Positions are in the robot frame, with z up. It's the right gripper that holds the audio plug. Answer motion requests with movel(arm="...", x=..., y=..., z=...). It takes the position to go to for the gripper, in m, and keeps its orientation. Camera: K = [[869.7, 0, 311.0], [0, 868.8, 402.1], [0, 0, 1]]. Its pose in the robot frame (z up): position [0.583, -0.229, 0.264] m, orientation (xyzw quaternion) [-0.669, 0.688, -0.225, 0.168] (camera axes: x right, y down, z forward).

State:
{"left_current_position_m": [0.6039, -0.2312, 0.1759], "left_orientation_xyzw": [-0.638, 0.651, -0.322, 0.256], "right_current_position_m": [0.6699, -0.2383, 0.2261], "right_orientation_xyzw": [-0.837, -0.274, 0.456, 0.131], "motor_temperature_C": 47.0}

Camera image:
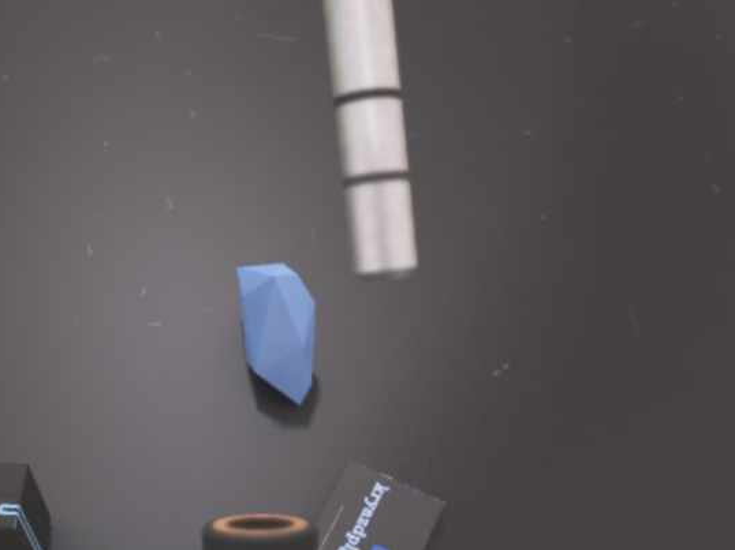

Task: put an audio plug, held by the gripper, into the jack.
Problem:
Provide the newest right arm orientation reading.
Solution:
[-0.837, -0.274, 0.456, 0.131]
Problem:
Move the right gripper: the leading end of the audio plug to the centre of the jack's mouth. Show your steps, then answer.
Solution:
Now at [0.6699, -0.2383, 0.2261]
Move by [-0.0190, 0.0124, -0.0151]
x: 0.6699 - 0.0190 = 0.6509
y: -0.2383 + 0.0124 = -0.2259
z: 0.2261 - 0.0151 = 0.2110
=> movel(arm="right", x=0.6509, y=-0.2259, z=0.2110)
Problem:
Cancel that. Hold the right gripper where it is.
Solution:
movel(arm="right", x=0.6699, y=-0.2383, z=0.2261)
